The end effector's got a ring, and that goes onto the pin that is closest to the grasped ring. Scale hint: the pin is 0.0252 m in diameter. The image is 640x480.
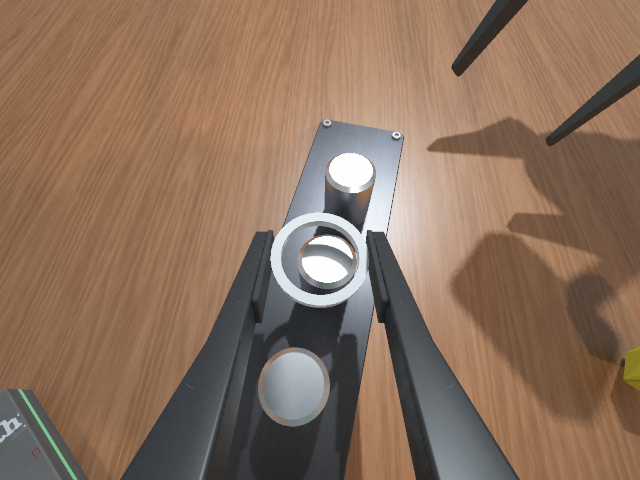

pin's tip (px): (327, 258)
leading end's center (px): (319, 260)
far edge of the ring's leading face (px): (321, 217)
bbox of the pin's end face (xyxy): [302, 236, 352, 282]
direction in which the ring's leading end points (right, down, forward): [-0.06, 0.40, 0.92]
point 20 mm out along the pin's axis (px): (328, 235)
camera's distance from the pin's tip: 13.2 cm
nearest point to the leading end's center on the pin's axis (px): (327, 249)
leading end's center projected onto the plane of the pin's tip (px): (319, 268)

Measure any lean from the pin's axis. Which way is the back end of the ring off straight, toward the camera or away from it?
Toward the camera, by 5°.

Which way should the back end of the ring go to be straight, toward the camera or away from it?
Away from the camera, by 5°.

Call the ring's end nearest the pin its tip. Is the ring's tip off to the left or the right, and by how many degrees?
The left, 3°

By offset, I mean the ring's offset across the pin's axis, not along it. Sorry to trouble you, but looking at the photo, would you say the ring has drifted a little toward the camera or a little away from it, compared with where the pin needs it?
toward

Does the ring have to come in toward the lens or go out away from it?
out
